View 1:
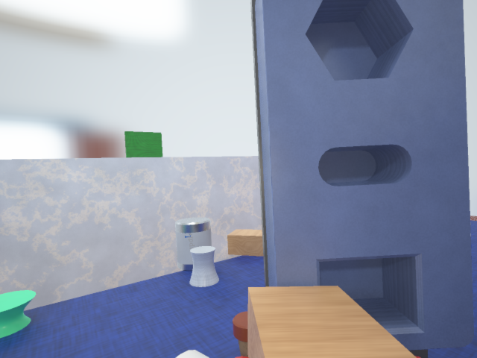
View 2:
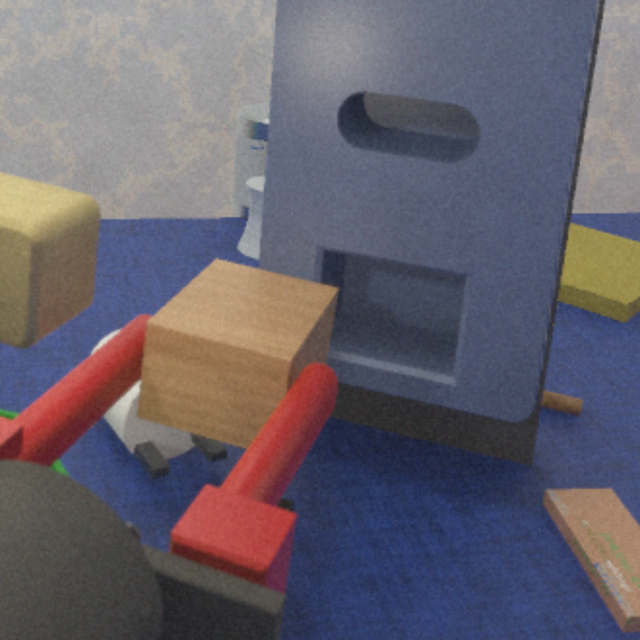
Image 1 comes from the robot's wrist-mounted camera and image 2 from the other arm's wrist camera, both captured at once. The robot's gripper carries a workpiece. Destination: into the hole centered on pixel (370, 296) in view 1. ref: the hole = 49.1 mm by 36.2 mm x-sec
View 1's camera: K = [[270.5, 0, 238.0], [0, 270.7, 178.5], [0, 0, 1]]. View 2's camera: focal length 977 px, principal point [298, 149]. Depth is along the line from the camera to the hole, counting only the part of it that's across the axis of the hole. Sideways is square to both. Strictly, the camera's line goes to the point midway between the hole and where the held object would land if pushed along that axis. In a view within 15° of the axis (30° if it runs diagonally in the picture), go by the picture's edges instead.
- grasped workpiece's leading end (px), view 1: [292, 318]
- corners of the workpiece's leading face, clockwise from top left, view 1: [248, 286], [337, 285], [337, 349], [247, 352]
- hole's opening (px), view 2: [386, 315]
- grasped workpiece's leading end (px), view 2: [270, 315]
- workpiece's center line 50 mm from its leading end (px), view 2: [221, 376]
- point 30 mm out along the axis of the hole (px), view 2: [363, 352]
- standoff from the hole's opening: 2.9 mm
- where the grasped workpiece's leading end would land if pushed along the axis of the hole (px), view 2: [273, 311]
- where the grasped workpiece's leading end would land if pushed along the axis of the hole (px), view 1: [291, 315]
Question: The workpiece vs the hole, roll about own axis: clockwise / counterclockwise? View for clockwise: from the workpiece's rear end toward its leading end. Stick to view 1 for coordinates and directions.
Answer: clockwise
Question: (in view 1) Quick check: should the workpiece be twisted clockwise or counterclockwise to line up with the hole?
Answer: counterclockwise
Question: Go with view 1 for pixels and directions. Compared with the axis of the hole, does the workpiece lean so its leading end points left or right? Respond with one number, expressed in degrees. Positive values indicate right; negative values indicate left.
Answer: -3
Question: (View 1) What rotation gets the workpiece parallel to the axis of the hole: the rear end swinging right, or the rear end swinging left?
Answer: left
